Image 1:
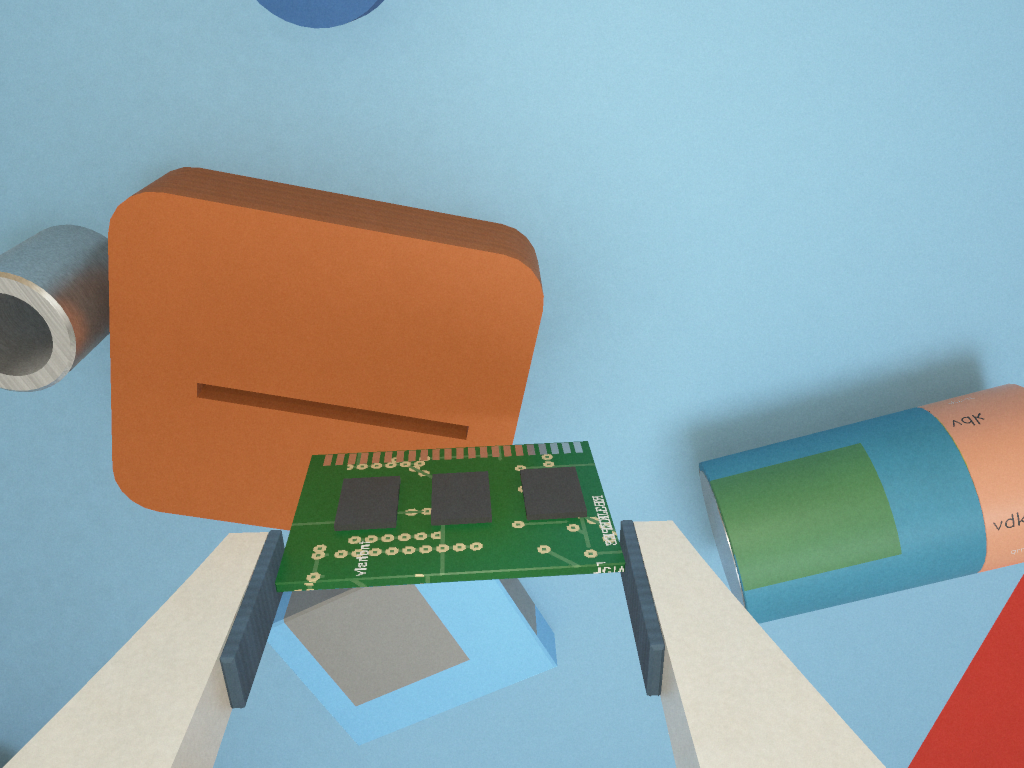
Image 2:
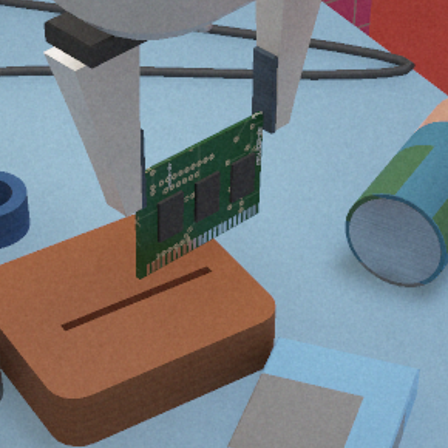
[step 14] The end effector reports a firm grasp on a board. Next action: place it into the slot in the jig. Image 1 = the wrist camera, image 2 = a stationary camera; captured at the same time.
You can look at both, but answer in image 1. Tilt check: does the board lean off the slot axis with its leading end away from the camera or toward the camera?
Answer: Away
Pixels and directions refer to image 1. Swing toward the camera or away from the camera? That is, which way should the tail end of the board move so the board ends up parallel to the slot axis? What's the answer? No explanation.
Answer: Away
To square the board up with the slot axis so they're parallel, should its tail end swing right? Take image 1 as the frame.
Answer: No
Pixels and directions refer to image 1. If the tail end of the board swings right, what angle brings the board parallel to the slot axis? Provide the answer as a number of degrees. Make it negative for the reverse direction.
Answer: -2
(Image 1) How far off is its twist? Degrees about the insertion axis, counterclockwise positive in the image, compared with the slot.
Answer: +12
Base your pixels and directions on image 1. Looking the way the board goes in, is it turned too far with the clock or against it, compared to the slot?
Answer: Against it
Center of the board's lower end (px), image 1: [451, 451]
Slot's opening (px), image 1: [334, 412]
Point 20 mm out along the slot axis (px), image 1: [313, 472]
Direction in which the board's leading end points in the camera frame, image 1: [-0.07, -0.43, 0.90]
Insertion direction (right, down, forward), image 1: [-0.02, -0.45, 0.89]
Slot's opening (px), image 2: [137, 297]
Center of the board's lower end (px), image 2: [199, 244]
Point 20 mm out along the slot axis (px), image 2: [135, 242]
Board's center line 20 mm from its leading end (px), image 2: [200, 186]
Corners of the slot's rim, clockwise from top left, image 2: [60, 325], [207, 266], [212, 271], [65, 331]
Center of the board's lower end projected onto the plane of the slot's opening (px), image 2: [199, 269]
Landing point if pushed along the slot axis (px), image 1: [453, 425]
